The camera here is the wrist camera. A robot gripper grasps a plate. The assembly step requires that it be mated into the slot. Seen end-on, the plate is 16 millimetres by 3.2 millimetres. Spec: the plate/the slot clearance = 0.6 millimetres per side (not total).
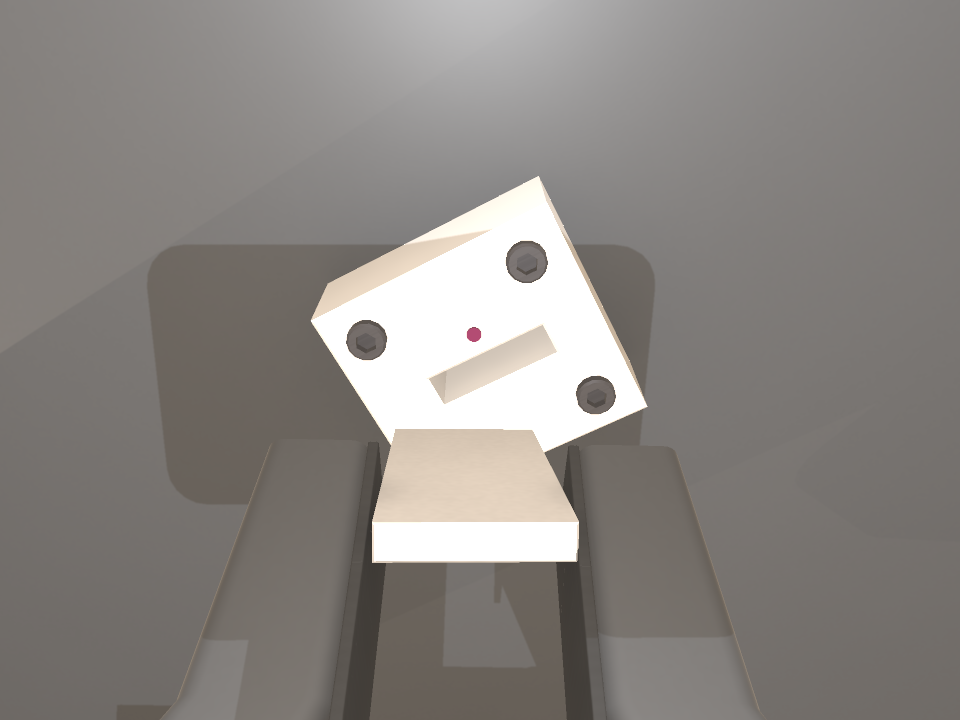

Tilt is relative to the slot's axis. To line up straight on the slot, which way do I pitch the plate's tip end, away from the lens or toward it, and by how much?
Toward the lens, 17°

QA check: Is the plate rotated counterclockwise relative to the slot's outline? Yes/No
No

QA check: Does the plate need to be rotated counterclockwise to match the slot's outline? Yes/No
Yes

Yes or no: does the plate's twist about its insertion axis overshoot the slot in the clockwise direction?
Yes

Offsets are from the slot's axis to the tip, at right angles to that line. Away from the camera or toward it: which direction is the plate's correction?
Toward the camera.

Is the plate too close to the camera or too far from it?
Too far

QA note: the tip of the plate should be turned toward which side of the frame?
Right

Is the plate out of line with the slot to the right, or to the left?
left
